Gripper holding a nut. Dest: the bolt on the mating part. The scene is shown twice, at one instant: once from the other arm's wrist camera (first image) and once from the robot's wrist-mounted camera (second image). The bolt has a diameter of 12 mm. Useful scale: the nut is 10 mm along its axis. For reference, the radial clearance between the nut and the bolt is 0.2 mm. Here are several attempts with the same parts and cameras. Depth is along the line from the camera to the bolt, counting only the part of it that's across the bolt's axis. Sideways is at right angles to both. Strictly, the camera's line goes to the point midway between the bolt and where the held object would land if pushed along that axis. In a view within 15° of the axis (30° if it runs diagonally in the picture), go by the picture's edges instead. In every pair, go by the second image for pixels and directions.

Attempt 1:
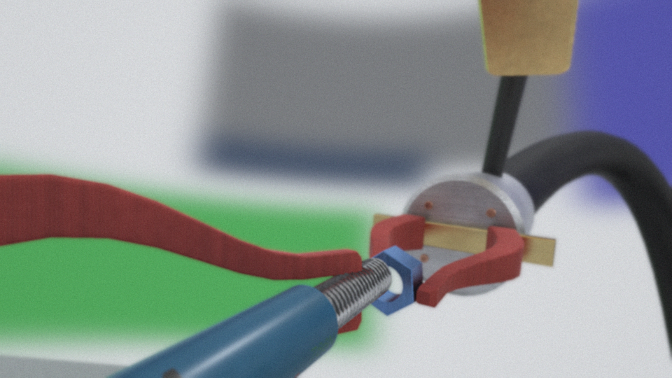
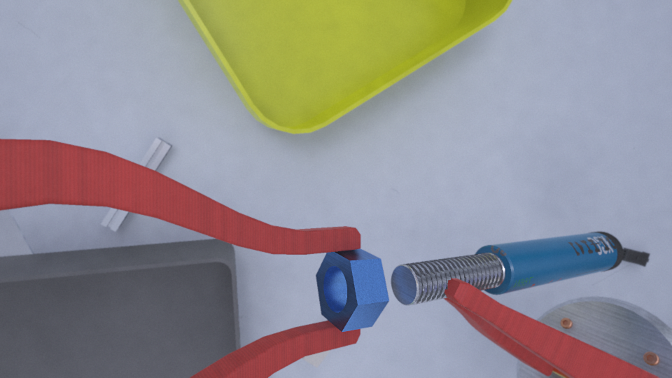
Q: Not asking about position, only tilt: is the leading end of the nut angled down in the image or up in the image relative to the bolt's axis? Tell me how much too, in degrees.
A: down, 2°
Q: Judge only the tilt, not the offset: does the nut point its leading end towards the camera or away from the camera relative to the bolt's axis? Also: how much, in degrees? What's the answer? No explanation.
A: 0°
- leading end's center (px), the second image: [365, 285]

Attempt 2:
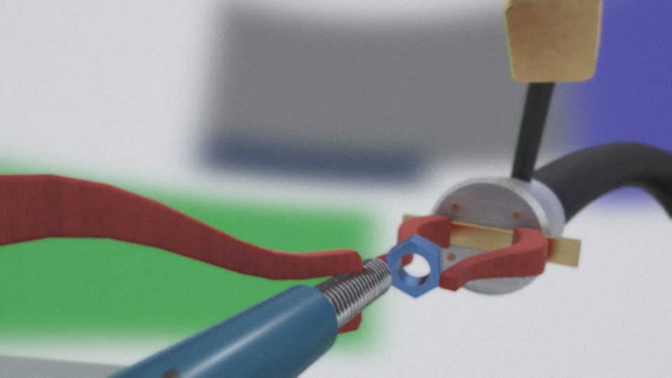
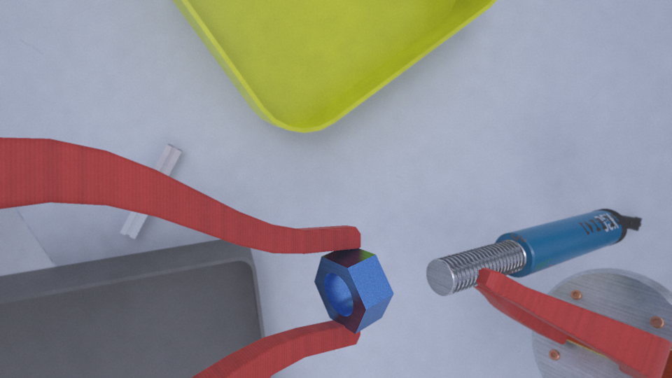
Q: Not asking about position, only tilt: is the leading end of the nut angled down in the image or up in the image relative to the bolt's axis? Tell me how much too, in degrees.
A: up, 10°
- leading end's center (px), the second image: [365, 280]
